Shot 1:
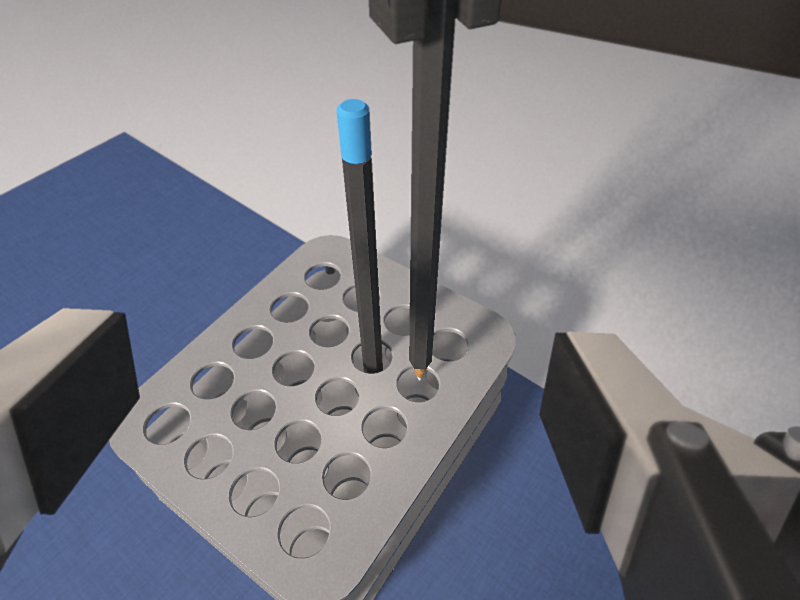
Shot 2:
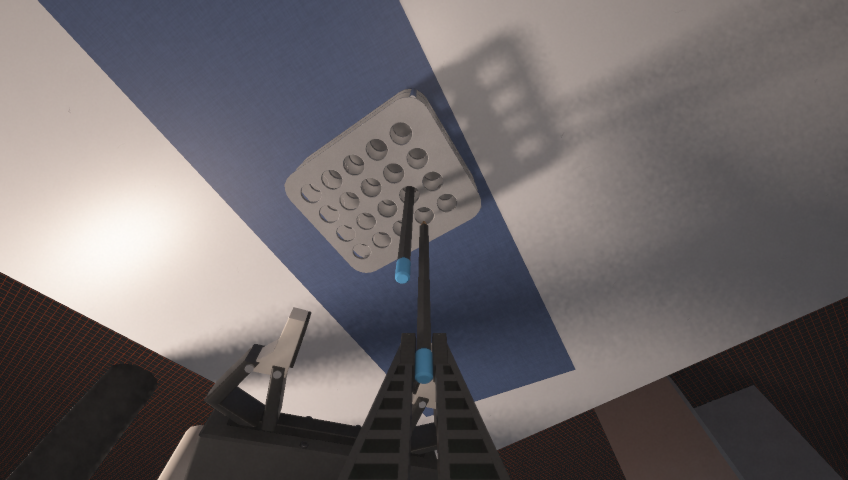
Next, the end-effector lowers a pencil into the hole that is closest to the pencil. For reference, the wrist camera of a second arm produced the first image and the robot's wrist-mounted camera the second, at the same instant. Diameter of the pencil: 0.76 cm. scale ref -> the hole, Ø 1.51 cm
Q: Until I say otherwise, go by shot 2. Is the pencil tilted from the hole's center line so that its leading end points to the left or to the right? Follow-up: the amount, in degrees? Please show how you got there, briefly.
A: Leading end at (424, 220)
50 mm back along its center line: (424, 256)
If it were straight, that would be at (424, 256)
The difference has a component of 0.1 px to the left
At about 1.55 px/mm, that's 0.1 / 1.55 = 0.1 mm
Its back end leans asin(0.1 / 50) = 0° that way
=> 0°
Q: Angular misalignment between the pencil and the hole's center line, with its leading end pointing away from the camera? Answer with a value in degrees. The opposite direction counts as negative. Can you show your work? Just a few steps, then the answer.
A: Leading end at (424, 220)
50 mm back along its center line: (424, 256)
If it were straight, that would be at (424, 256)
The difference has a component of 0.2 px nearer to the camera
At about 1.28 px/mm, that's 0.2 / 1.28 = 0.2 mm
Its back end leans asin(0.2 / 50) = 0° that way
=> 0
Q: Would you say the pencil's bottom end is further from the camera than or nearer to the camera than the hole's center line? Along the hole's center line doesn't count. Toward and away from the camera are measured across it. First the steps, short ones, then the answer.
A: Shot 2: leading end at (424, 220), hole at (424, 216)
Shot 1: leading end at (419, 379), hole at (418, 382)
Let g be the gap along the axis, d the offset away from shot 2's camera, and s the offset to the right in shot 2
s ≈ -0.2 mm
In shot 2 it looks 3.4 mm out along the axis: 0.46 g + 0.89 d = 3.4
In shot 1 it looks 1.2 mm out along the axis: 0.52 g - 0.77 d + 0.38 s = 1.2
Solving: g = 4.6 mm, d = 1.4 mm
=> further
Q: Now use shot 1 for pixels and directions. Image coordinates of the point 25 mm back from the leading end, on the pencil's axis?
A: (421, 337)
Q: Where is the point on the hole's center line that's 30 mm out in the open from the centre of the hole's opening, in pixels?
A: (420, 333)
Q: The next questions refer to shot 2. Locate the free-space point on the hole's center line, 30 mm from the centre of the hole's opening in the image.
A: (424, 235)
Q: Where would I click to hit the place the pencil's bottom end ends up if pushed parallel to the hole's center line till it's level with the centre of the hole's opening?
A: (424, 217)
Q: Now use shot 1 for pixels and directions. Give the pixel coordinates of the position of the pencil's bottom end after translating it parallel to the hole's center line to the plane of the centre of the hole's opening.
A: (419, 386)
